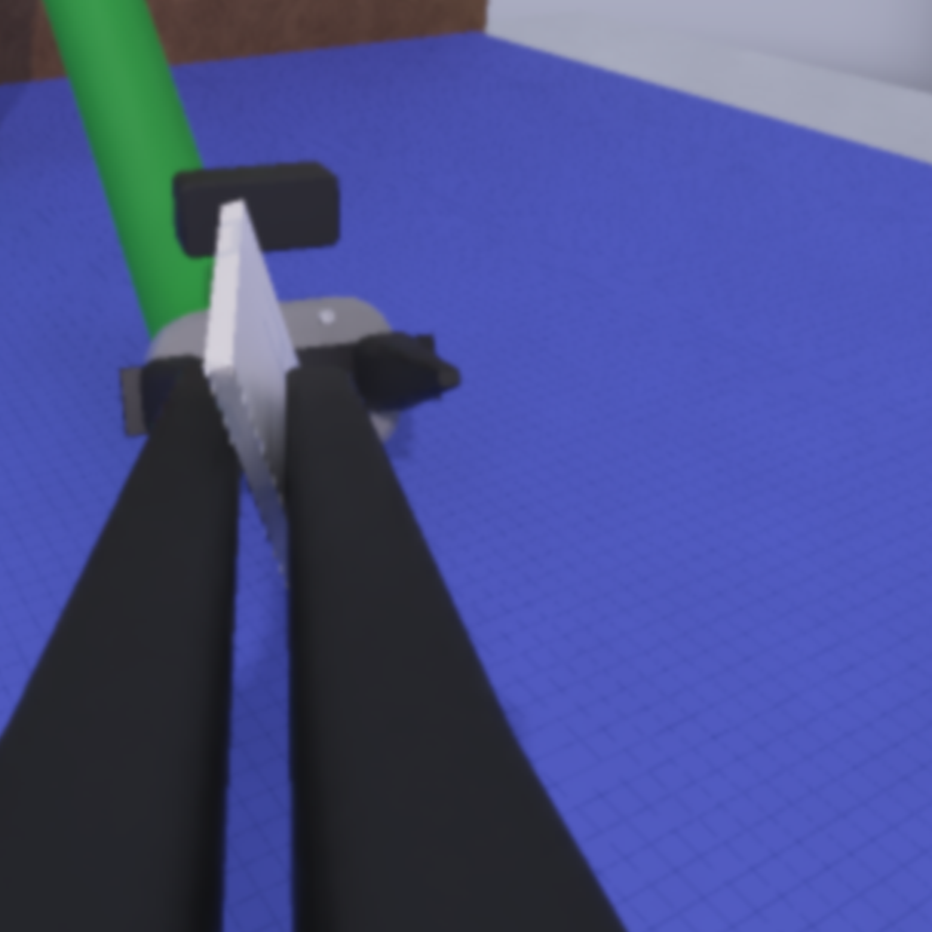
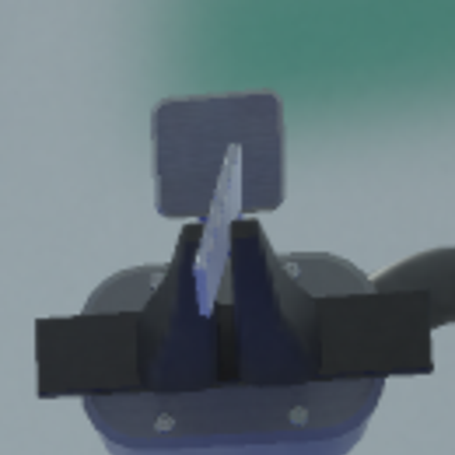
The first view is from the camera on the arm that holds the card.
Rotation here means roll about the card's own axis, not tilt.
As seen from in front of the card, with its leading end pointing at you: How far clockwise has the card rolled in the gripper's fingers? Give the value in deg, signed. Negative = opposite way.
18
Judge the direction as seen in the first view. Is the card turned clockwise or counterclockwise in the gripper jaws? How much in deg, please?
Counterclockwise, 18 degrees
